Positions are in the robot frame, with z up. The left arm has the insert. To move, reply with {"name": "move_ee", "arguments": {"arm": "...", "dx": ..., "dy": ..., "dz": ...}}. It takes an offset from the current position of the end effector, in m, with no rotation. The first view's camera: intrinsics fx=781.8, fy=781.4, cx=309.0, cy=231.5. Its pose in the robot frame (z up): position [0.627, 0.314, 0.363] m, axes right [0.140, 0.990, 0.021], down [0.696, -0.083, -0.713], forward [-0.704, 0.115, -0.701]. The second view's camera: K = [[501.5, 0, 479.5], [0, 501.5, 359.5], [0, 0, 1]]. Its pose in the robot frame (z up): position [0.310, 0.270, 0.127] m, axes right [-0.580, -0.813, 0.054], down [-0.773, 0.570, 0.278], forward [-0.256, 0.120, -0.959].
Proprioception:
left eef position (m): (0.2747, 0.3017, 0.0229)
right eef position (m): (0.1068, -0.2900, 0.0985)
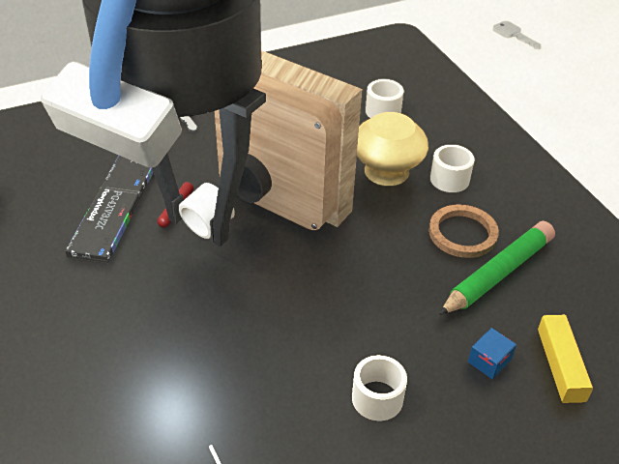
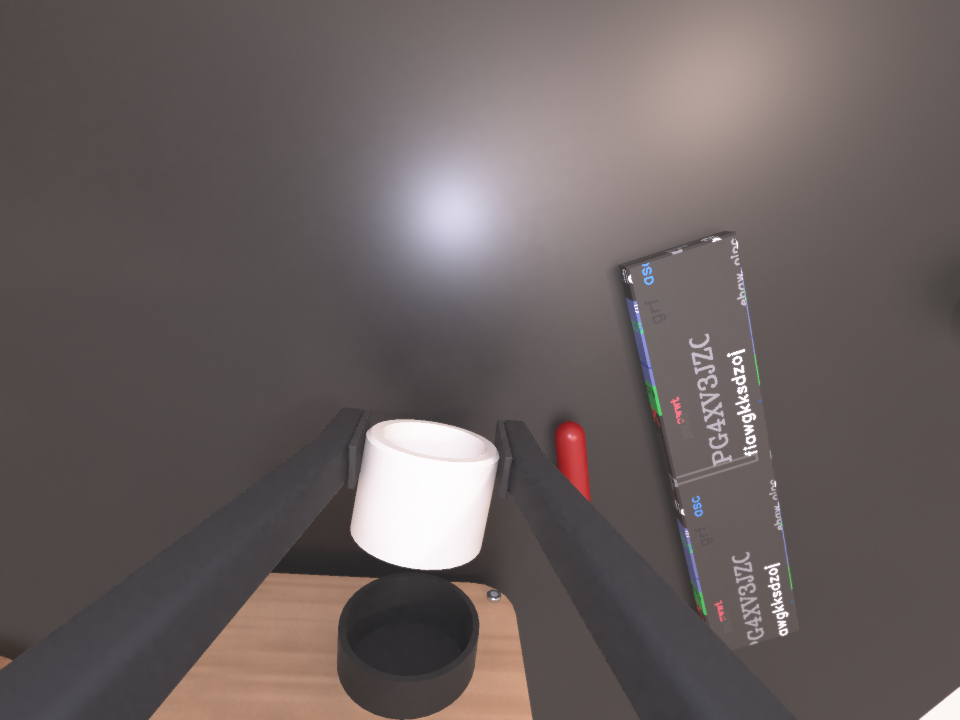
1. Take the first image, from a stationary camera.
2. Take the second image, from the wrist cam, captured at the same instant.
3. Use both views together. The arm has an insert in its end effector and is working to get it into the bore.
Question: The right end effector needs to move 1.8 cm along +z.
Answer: {"name": "move_ee", "arguments": {"arm": "right", "dx": 0.0000, "dy": 0.0000, "dz": 0.0180}}
